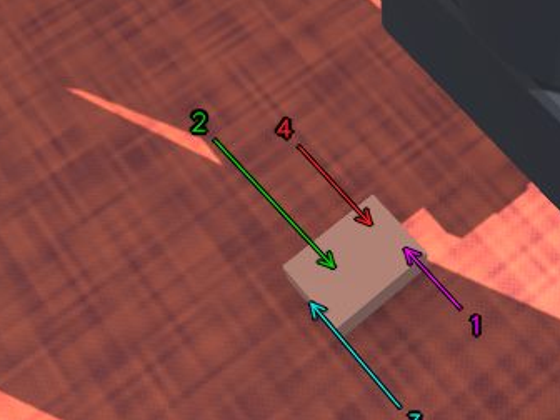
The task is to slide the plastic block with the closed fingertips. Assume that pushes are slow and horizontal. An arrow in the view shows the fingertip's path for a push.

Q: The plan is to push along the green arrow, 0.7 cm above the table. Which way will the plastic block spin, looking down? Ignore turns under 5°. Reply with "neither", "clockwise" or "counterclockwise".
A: counterclockwise
